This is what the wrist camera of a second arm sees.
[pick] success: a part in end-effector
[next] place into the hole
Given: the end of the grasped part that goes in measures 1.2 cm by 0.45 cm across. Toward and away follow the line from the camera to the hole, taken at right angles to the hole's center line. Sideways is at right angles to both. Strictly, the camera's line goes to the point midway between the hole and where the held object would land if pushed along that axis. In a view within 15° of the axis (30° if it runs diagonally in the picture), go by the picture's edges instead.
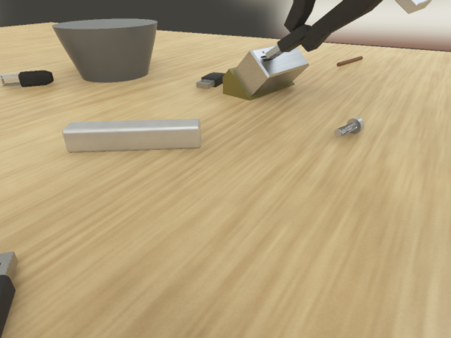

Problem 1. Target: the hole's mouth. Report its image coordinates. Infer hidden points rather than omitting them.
[267, 57]
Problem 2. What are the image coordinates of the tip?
[269, 56]
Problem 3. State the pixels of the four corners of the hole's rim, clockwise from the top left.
[260, 56], [270, 54], [273, 59], [263, 61]
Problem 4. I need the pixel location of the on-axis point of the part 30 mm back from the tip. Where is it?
[304, 33]
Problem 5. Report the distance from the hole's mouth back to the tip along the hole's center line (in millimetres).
1.8 mm
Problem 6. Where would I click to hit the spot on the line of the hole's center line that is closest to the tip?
[268, 56]
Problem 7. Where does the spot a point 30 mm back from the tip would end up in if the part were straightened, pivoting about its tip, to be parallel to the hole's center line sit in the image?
[295, 26]
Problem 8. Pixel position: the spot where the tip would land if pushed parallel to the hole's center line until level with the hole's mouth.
[268, 57]
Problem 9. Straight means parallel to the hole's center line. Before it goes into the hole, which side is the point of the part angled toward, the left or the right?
It's angled toward the left.
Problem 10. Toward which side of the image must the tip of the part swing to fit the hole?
Right
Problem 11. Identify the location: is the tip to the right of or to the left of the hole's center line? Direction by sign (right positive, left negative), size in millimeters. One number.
0.6
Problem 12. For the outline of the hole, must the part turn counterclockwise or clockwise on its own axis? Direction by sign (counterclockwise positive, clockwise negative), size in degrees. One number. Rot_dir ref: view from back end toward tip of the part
1
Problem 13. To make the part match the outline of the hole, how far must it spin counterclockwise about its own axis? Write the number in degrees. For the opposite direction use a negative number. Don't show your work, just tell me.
1
